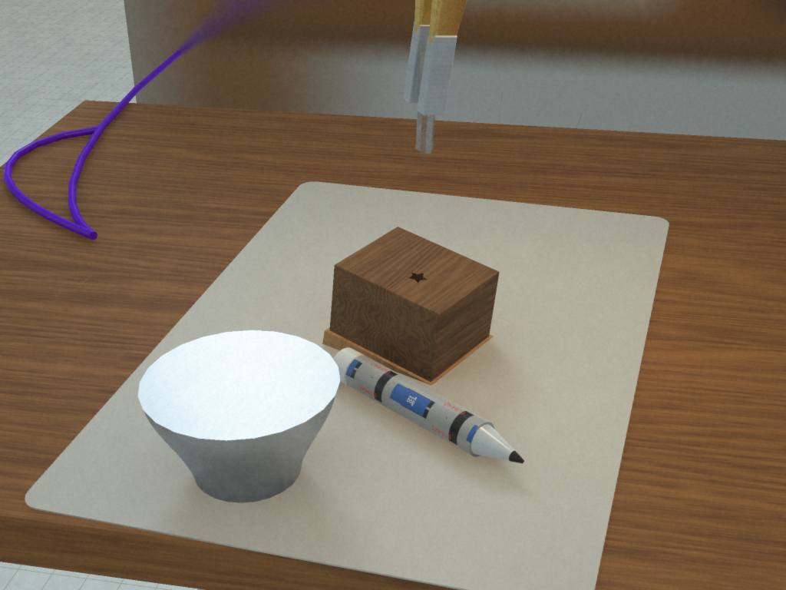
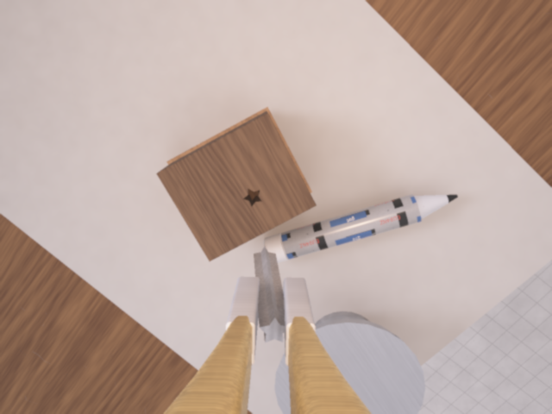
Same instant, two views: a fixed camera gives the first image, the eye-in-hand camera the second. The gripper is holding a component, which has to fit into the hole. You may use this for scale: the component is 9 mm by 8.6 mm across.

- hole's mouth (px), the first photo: [417, 277]
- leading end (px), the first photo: [424, 150]
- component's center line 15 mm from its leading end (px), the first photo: [426, 124]
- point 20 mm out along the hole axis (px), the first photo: [421, 246]
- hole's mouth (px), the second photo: [253, 197]
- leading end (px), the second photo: [264, 256]
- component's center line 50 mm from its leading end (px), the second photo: [273, 324]
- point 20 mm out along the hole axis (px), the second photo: [252, 204]
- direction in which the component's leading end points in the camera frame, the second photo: [-0.08, -0.30, 0.95]
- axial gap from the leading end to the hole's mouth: 81.7 mm
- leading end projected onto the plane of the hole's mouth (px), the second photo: [262, 210]
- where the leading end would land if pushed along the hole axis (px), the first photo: [409, 284]

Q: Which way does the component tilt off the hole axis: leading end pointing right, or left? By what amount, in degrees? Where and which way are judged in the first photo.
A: right, 3°

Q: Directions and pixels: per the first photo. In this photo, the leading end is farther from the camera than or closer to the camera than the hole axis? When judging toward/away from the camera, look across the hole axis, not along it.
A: closer

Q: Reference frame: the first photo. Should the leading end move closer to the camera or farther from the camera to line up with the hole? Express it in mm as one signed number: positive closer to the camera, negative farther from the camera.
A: -8.5

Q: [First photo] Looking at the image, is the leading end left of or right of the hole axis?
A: left
